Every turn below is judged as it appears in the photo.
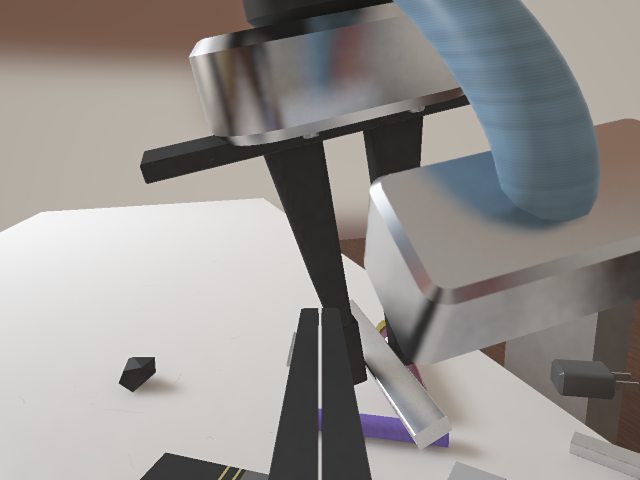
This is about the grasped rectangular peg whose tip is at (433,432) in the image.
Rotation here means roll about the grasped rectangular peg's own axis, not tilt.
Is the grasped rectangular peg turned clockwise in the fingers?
no

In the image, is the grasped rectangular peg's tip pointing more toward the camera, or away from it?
toward

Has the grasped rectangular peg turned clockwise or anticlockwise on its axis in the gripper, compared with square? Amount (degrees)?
anticlockwise, 13°
